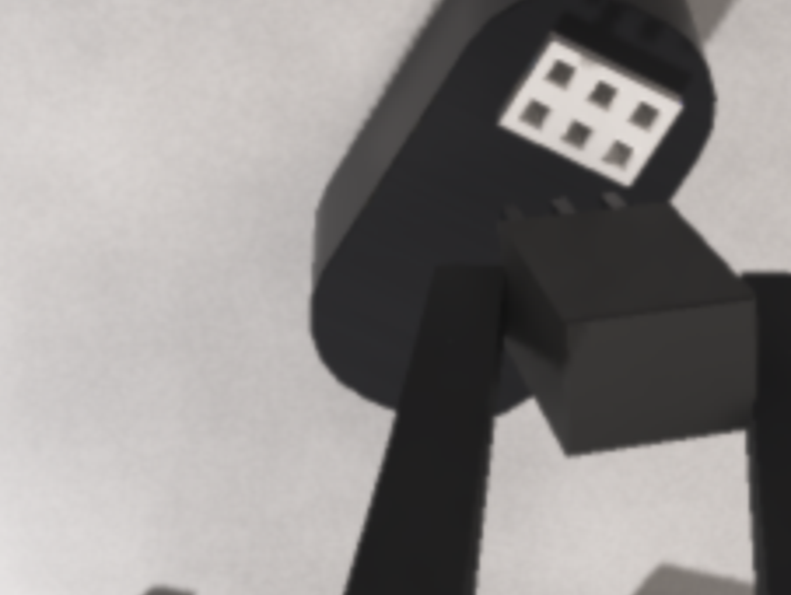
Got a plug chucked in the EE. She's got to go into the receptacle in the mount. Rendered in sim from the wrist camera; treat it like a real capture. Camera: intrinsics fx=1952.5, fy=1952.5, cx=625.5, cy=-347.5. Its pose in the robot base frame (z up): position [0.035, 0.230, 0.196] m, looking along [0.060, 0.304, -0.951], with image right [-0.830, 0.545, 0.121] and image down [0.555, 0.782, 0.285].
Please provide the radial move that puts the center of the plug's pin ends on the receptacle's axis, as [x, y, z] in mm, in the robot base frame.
[-7.2, -3.1, 0.0]

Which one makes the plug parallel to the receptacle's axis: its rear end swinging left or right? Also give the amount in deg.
11 degrees left

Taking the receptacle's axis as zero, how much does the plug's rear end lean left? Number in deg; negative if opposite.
-11

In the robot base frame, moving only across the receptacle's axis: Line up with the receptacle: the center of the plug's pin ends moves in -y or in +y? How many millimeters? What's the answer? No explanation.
3.1 mm -y

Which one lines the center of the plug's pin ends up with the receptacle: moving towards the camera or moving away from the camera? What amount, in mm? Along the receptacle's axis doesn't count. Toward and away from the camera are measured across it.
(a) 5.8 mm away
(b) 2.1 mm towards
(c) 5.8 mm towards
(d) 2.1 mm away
c

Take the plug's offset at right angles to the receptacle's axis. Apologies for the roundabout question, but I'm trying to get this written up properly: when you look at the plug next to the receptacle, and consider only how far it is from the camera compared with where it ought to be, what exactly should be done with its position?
Move it closer to the camera

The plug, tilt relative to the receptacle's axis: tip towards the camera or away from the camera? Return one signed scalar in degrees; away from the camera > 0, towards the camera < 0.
13

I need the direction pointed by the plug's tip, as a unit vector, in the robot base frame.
[0.26, 0.12, -0.96]

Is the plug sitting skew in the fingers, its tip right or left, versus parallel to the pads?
left

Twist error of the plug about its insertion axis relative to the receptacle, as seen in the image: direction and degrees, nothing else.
counterclockwise 31°

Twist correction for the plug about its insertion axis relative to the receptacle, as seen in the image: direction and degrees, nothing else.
clockwise 31°
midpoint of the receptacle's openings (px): (591, 114)
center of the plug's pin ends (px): (559, 232)
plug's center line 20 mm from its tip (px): (611, 304)
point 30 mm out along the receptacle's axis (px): (626, 288)
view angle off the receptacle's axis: 30 degrees
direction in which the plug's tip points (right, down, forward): [-0.27, -0.04, 0.96]
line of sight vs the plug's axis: 23 degrees
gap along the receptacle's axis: 10.7 mm
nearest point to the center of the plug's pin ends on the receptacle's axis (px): (602, 170)
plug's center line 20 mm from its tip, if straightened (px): (579, 360)
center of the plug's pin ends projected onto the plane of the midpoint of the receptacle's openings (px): (550, 173)
